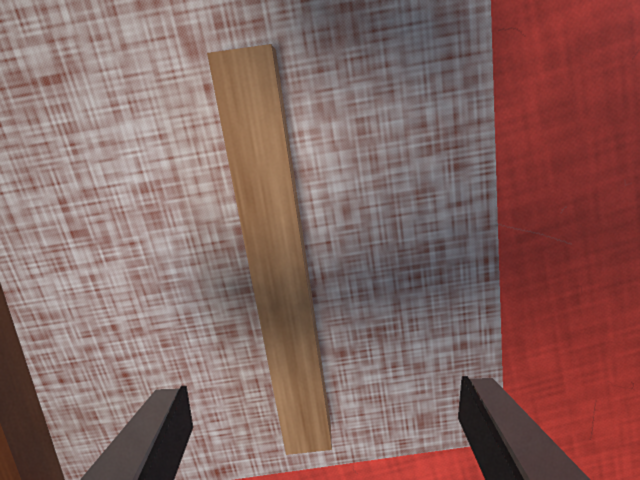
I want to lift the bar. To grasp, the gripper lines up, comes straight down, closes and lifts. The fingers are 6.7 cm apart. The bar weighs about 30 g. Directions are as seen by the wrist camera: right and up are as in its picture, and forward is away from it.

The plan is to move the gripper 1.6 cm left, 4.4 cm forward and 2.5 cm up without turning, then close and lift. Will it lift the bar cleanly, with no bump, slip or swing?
No

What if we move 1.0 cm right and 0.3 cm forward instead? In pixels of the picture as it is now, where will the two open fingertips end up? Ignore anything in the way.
(234, 401) and (494, 392)

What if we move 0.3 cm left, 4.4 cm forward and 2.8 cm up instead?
(221, 276) and (410, 270)

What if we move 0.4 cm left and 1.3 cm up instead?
(172, 354) and (441, 345)
